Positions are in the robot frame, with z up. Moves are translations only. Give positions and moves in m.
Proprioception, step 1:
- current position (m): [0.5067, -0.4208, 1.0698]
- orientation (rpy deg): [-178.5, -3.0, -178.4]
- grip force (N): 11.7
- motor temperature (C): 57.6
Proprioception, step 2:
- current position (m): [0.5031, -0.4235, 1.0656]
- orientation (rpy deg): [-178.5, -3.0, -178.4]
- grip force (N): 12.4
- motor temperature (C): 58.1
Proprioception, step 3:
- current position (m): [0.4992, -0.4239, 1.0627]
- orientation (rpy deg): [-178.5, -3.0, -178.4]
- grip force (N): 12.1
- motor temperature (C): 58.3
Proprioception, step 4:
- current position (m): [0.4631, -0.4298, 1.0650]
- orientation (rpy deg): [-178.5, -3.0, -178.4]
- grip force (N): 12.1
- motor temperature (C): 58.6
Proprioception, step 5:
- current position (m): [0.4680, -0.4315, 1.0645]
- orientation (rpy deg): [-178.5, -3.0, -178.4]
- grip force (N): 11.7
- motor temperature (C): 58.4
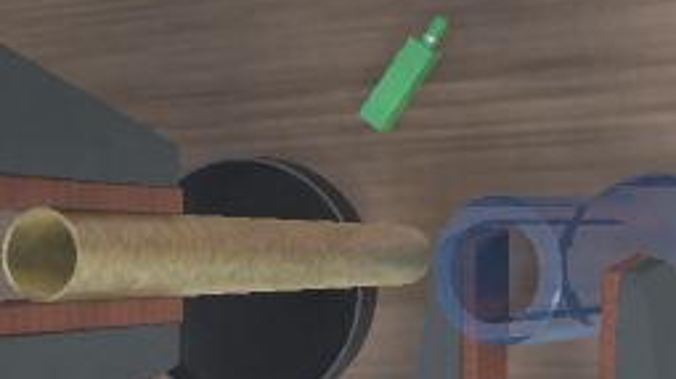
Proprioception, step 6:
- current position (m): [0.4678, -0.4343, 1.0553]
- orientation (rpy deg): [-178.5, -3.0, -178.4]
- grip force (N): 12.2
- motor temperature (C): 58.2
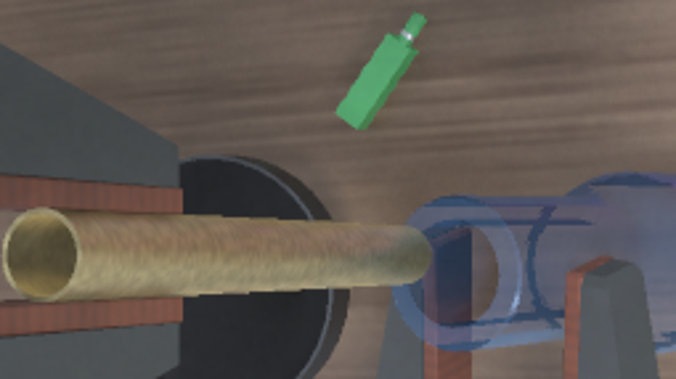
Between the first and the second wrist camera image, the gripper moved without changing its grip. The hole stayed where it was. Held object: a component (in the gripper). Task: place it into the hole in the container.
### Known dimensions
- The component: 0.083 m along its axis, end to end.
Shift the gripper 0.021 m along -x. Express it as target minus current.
[-0.0210, 0.0000, 0.0000]

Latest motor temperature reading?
58.2 C

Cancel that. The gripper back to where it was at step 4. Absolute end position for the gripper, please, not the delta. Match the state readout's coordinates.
[0.4631, -0.4298, 1.0650]
